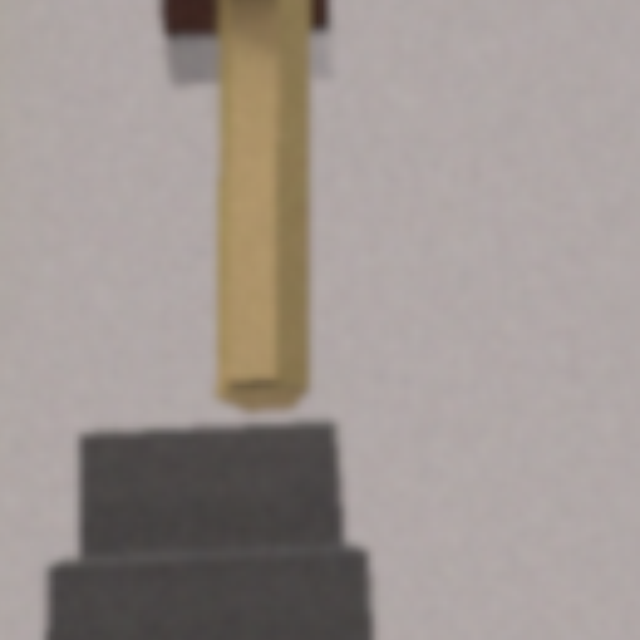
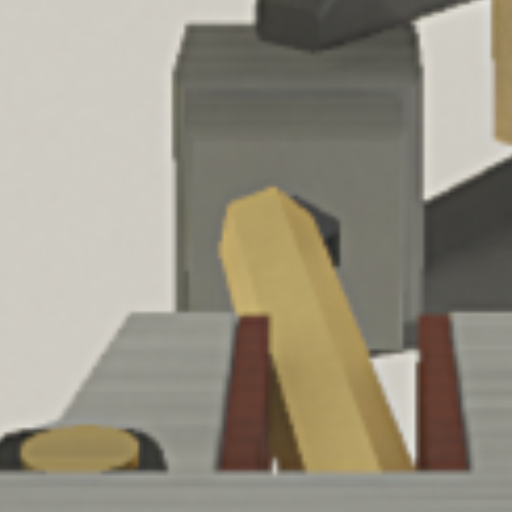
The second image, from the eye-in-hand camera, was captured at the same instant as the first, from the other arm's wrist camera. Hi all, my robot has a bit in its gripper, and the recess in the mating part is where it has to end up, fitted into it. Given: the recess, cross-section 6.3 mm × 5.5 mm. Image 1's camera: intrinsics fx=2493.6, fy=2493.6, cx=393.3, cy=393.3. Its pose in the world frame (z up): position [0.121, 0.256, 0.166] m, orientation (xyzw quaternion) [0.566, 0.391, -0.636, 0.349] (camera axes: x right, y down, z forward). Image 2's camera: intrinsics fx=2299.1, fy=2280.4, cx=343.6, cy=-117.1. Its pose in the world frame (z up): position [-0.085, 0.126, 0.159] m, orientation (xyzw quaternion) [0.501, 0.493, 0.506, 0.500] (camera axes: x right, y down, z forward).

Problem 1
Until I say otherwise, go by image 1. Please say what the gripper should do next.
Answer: Tilt the bit's rear end 8° away from the camera, pivoting on its tip. Roll it 11° counterclockwise, as seen from its rear end. Move the bit 2.8 mm left and 1.5 mm toward the camera. Then guide it straight in.
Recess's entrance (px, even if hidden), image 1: (217, 474)
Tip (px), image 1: (262, 399)
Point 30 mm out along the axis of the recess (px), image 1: (210, 52)
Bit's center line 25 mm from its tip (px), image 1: (264, 30)
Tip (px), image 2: (265, 231)
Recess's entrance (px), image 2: (295, 243)
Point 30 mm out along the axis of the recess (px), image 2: (283, 438)
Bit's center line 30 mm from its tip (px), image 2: (325, 410)
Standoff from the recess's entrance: 5.6 mm
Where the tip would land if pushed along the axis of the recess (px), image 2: (268, 202)
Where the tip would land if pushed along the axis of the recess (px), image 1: (264, 483)
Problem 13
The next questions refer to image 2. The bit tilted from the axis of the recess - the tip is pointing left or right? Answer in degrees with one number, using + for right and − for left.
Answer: -7
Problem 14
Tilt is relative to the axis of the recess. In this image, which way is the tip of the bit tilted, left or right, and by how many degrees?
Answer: Left, 7 degrees
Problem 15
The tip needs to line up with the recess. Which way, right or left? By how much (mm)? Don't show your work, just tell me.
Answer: Right, 1.9 mm
